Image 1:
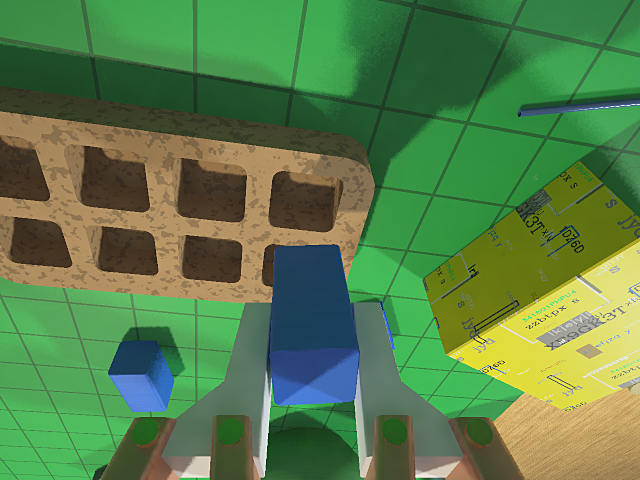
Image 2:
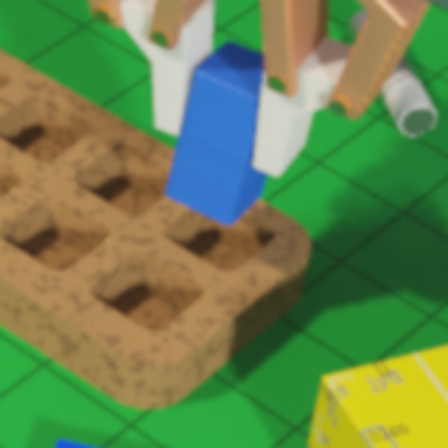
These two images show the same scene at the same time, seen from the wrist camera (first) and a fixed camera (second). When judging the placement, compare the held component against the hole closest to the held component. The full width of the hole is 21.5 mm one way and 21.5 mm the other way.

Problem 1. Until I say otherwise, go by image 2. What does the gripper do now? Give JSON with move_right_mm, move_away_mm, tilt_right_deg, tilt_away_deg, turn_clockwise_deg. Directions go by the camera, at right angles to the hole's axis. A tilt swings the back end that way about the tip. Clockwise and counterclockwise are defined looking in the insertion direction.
{"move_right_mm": 2.9, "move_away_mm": 8.8, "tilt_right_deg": -4, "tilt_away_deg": -6, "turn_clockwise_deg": 9}
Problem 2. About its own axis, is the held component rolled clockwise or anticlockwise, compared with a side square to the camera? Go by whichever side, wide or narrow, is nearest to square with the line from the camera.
clockwise
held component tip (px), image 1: (307, 270)
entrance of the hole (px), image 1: (304, 203)
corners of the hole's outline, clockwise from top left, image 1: (273, 169), (345, 178), (332, 233), (267, 226)
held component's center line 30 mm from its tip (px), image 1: (313, 355)
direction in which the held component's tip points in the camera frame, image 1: [-0.06, -0.55, 0.83]
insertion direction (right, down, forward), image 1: [-0.02, -0.65, 0.76]
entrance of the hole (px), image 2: (219, 233)
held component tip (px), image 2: (213, 194)
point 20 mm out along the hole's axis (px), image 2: (229, 172)
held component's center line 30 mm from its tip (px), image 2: (239, 91)
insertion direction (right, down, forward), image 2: [-0.02, 0.78, 0.63]
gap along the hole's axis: 19.7 mm
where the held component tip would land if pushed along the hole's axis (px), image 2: (203, 255)
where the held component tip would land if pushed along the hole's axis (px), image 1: (306, 226)
